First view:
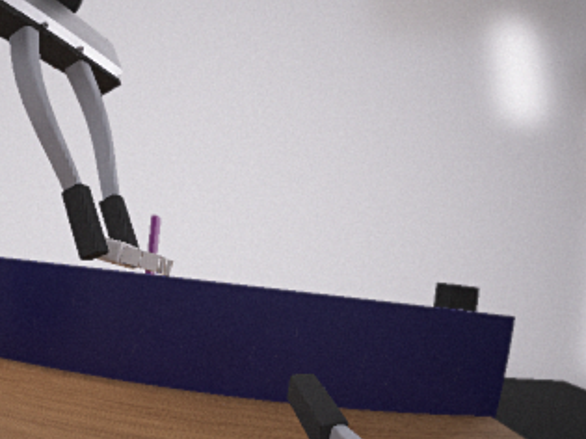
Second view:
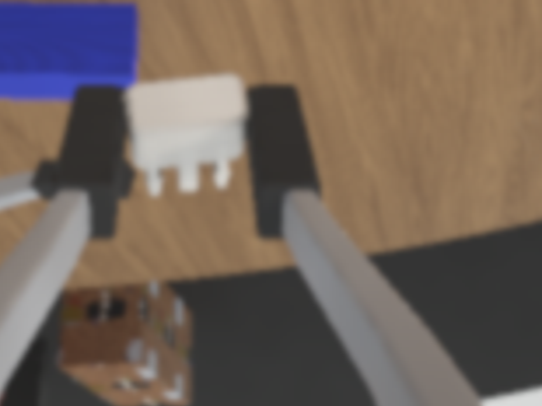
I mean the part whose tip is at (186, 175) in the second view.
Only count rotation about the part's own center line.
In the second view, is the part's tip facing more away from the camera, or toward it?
away

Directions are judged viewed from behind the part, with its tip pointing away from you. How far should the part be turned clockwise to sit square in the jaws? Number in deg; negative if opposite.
7.3
